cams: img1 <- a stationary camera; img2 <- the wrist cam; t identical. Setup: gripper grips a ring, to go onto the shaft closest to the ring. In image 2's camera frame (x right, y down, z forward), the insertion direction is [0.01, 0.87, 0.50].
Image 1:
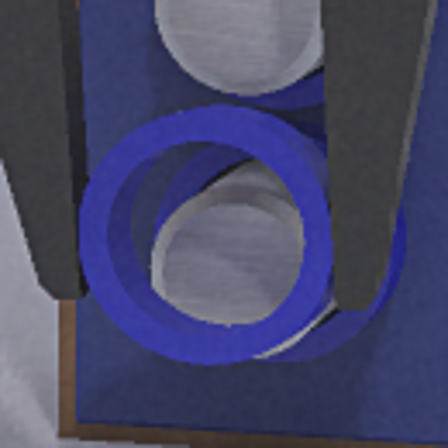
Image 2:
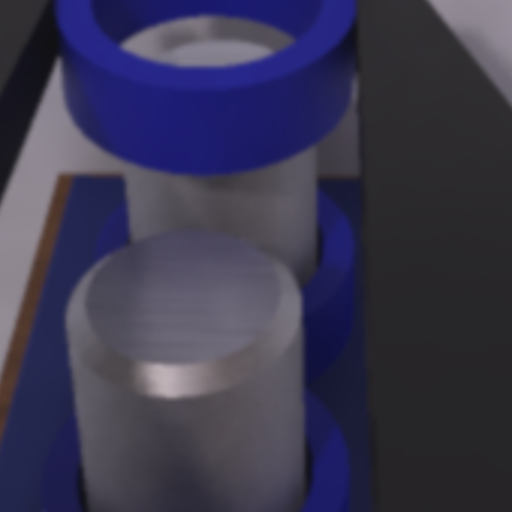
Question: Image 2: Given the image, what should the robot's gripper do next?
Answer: Swing the ring's back end 3° further from the camera, pivoting on its leading end. Shift the ring 0.7 mm to the right and 6.1 mm further from the camera. Then push it straight on.
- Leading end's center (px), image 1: (227, 229)
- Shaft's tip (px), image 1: (235, 276)
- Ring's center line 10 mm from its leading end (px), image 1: (206, 238)
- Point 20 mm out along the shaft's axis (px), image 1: (198, 305)
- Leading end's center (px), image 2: (209, 81)
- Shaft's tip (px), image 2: (216, 85)
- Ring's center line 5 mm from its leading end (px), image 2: (208, 40)
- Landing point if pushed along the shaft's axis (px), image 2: (211, 120)
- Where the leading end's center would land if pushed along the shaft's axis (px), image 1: (236, 223)
